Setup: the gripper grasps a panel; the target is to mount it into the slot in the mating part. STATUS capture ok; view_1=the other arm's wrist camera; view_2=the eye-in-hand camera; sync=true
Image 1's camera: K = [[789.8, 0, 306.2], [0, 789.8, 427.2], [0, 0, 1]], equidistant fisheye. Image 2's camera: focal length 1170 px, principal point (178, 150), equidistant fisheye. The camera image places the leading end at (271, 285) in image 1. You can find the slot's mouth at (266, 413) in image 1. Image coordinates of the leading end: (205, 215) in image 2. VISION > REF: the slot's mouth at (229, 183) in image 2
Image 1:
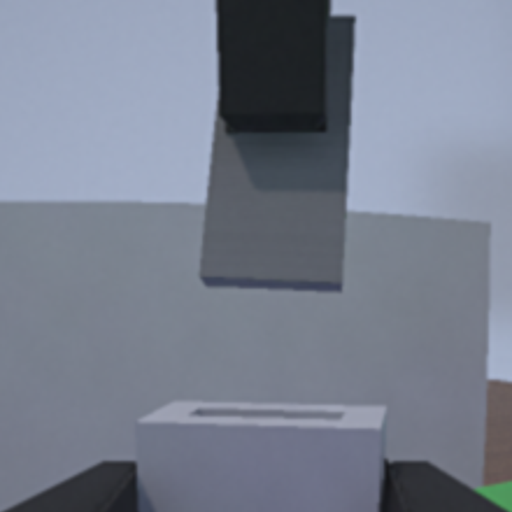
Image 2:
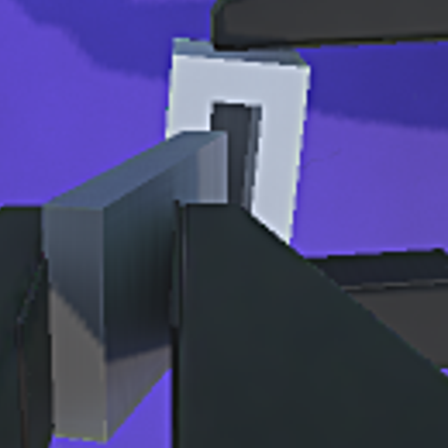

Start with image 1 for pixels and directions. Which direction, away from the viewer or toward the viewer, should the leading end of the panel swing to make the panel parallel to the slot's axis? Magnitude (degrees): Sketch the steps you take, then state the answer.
If it were straight, the panel would be seen about 90° from end-on
It's seen about 104° from end-on
Its rear end leans 104 - 90 = 14° away from the viewer, so its leading end points toward the viewer
Final answer: away, 14°
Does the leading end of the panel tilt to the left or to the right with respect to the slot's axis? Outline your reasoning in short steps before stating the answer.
Leading end at (271, 285)
20 mm back along its center line: (279, 172)
If it were straight, that would be at (271, 164)
The difference has a component of 8.3 px to the right
At about 6.01 px/mm, that's 8.3 / 6.01 = 1.4 mm
Its rear end leans asin(1.4 / 20) = 4° that way, so its leading end points to the left
Final answer: left
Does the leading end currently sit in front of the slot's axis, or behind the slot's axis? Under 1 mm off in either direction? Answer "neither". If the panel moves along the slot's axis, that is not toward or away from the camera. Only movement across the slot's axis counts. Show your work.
Image 1: leading end at (271, 285), slot at (266, 413)
Image 2: leading end at (205, 215), slot at (229, 183)
Let g be the gap along the axis, d the offset away from image 1's camera, and s the offset to the right in image 1
s ≈ 0.8 mm
In image 1 it looks 21.0 mm out along the axis: 0.99 g + 0.17 d = 21.0
In image 2 it looks -3.9 mm across the axis (right is positive): -1.0 d + 0.07 s = -3.9
Solving: g = 20.5 mm, d = 4.0 mm
Final answer: behind
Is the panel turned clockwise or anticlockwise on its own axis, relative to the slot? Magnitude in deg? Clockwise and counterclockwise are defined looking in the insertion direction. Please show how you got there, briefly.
Across its leading end, its midline runs from (202, 282) to (342, 288)
Matched to the slot, that would run from (203, 284) to (342, 286)
So it's rolled about 6° anticlockwise
Final answer: anticlockwise, 6°
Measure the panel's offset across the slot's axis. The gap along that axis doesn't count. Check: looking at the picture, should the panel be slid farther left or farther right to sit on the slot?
Farther left
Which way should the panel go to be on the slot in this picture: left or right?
left
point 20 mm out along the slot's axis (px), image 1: (266, 289)
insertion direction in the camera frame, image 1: [0.00, 0.98, 0.19]
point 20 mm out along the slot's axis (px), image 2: (234, 217)
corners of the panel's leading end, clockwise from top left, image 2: (184, 130), (227, 131), (226, 300), (183, 296)
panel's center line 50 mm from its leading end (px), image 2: (77, 323)
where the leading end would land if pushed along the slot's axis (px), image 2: (202, 180)
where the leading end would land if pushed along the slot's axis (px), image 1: (271, 409)
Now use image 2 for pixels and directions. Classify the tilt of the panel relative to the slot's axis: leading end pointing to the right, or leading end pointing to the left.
right
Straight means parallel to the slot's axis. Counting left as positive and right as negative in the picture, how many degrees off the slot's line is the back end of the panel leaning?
15°
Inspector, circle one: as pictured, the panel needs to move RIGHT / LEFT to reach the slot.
Right
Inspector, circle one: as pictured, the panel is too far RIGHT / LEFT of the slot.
Left
